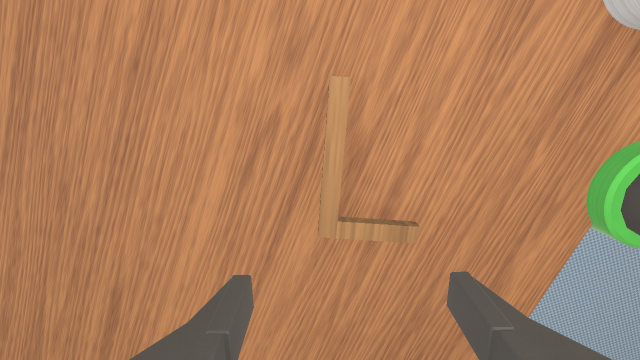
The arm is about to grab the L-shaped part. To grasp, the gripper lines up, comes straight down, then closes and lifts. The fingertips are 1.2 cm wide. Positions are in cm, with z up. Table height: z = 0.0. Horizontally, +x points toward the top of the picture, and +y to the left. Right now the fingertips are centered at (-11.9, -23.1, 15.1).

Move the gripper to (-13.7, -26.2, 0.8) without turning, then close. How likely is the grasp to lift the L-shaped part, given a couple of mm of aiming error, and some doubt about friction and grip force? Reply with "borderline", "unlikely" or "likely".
unlikely
